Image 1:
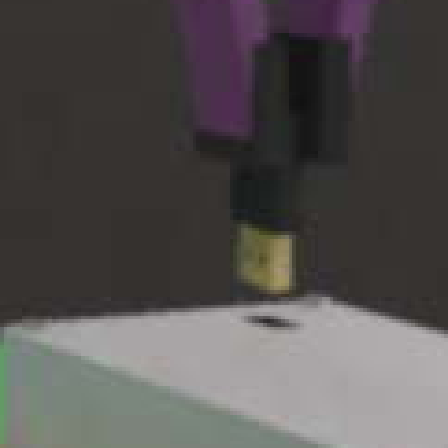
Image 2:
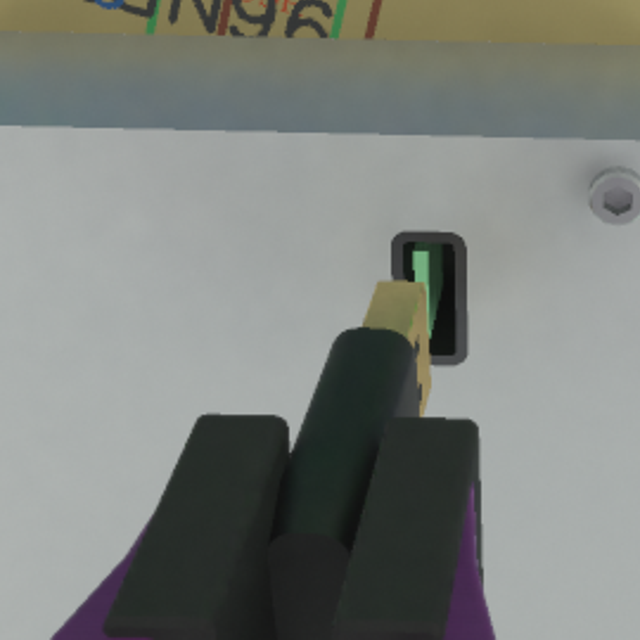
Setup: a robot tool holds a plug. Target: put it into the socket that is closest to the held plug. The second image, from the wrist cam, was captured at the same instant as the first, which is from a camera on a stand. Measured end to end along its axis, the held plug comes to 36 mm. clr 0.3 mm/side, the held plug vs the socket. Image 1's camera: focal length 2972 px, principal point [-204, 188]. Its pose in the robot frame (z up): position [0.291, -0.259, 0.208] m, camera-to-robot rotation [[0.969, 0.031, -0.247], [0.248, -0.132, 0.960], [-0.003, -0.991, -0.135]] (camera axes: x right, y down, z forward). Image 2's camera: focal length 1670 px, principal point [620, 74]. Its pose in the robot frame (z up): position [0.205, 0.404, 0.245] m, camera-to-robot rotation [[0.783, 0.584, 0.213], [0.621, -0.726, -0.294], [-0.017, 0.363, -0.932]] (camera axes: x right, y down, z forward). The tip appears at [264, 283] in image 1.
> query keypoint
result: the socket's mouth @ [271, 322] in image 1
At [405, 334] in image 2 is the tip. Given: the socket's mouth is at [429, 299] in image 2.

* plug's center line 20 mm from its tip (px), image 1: [266, 186]
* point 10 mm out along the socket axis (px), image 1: [271, 273]
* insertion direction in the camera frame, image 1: [0.00, 0.99, 0.14]
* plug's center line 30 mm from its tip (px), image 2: [333, 558]
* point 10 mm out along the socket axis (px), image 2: [416, 352]
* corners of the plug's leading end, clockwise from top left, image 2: [377, 278], [426, 280], [432, 387], [385, 385]
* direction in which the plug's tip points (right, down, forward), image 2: [0.07, -0.44, 0.90]
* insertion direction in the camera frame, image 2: [0.02, -0.36, 0.93]
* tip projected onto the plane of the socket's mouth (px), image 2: [416, 293]
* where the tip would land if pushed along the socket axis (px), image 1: [263, 322]
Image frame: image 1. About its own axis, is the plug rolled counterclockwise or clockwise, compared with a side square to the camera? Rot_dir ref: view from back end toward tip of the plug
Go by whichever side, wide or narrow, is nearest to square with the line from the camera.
counterclockwise
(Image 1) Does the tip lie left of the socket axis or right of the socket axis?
left
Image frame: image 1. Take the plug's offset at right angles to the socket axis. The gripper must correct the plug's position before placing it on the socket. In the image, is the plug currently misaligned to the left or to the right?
To the left
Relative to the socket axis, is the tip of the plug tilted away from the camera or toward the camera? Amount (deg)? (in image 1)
away, 6°
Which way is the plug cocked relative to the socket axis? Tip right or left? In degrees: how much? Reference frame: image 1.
0°
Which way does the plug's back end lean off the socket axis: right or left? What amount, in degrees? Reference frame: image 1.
0°
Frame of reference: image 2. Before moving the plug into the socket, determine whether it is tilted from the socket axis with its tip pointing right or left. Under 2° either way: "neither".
neither
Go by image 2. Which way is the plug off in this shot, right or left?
It's off to the left.
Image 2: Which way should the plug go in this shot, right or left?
It should go right.
